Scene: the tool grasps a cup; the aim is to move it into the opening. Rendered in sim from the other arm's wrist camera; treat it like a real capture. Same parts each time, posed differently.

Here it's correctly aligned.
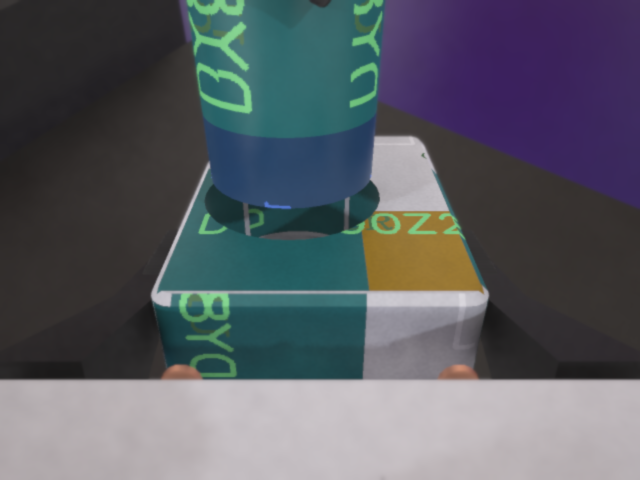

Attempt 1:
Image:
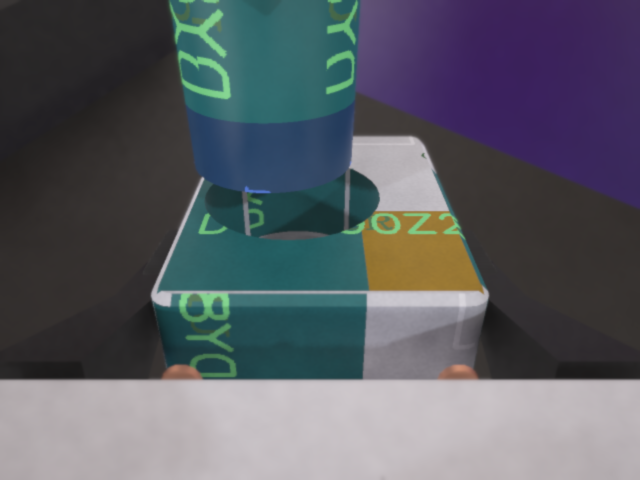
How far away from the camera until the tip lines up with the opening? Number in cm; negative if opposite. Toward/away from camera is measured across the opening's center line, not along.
-0.46
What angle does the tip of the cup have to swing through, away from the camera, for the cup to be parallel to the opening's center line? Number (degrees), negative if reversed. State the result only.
0
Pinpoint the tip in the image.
[274, 158]

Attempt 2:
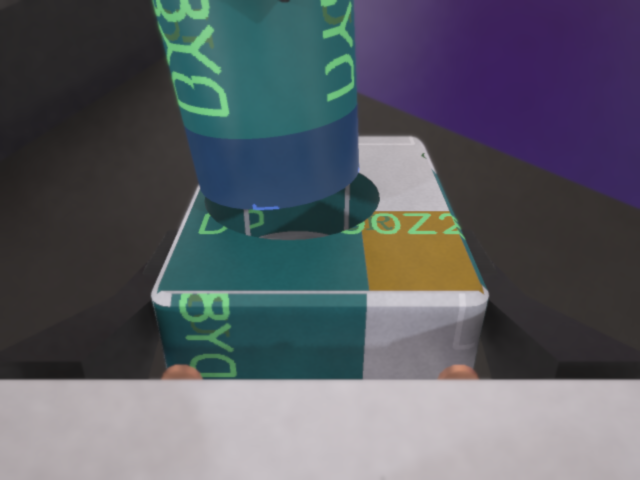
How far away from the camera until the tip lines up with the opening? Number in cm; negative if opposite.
0.07
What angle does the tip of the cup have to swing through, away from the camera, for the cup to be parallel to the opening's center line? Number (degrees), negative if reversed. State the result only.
1
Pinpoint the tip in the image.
[279, 171]

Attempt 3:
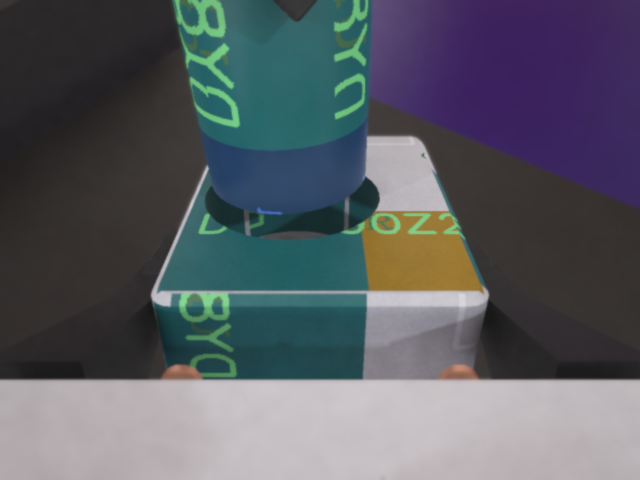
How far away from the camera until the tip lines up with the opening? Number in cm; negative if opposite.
-0.37
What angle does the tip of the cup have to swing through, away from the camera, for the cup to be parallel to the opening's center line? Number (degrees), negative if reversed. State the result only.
-4
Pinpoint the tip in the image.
[288, 171]

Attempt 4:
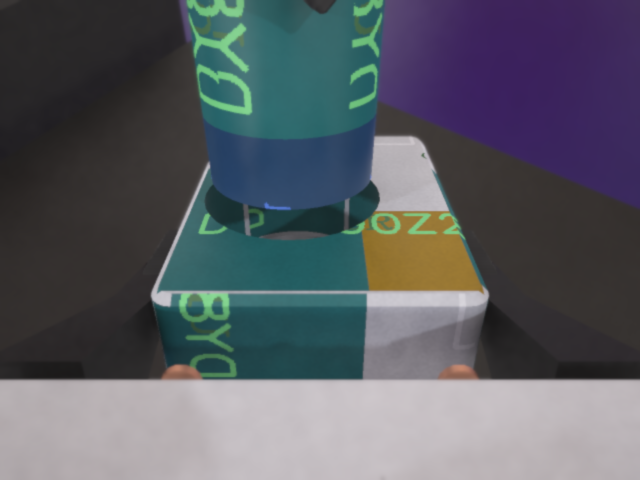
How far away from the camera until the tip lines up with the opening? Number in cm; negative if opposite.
0.00
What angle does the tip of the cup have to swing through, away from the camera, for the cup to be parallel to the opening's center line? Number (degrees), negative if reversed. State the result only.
0
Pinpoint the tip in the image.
[292, 171]

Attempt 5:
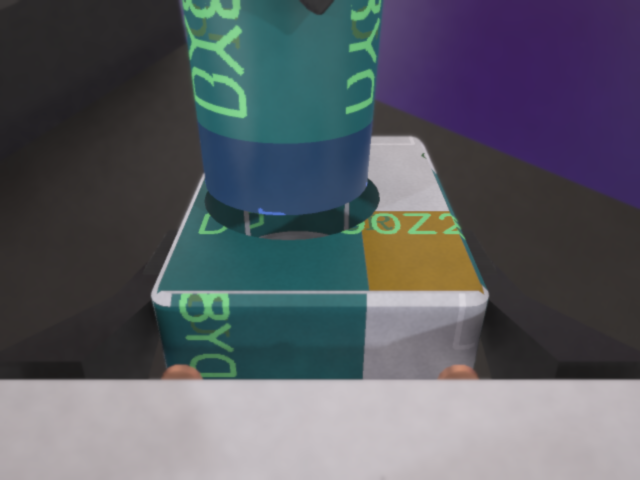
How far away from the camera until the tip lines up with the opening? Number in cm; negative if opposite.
0.19
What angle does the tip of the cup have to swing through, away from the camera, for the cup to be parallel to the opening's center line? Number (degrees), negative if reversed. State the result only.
1
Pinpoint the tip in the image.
[287, 177]

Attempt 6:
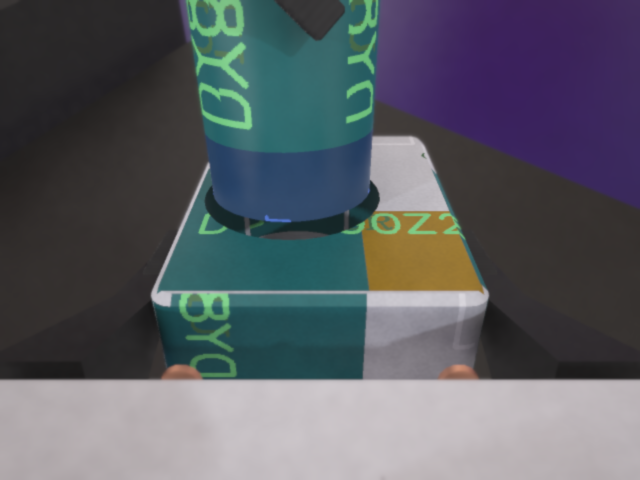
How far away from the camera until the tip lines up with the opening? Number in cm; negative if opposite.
-0.10
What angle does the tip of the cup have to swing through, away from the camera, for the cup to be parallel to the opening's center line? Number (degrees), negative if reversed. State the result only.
3
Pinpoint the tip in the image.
[291, 186]
